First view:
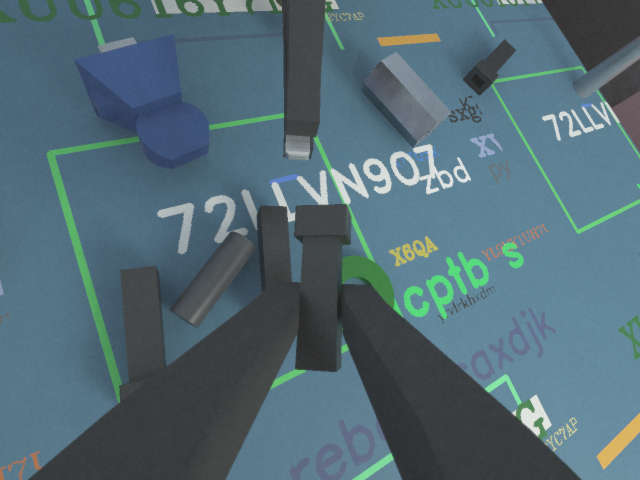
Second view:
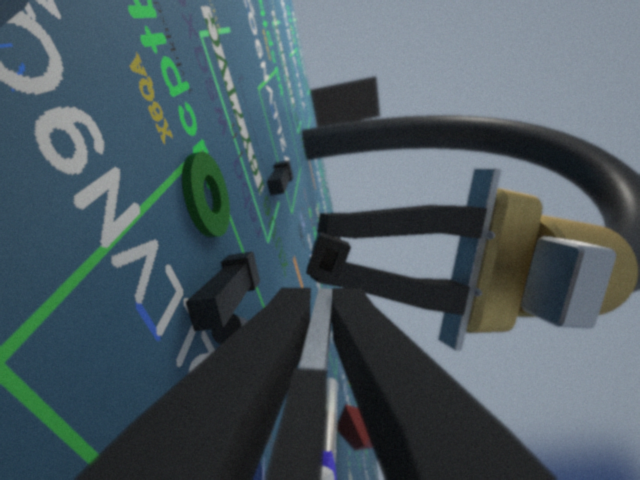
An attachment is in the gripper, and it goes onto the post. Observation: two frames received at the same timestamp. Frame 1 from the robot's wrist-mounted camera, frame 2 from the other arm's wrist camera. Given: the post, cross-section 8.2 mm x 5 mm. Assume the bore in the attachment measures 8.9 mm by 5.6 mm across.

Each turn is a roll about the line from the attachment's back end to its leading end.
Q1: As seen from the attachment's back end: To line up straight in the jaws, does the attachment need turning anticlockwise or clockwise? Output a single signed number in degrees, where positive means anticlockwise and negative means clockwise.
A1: -11

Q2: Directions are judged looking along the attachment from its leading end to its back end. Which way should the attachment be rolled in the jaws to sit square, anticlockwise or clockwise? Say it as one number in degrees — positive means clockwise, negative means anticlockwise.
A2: -11

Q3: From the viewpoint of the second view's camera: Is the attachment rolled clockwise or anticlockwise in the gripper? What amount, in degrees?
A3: Clockwise, 11°
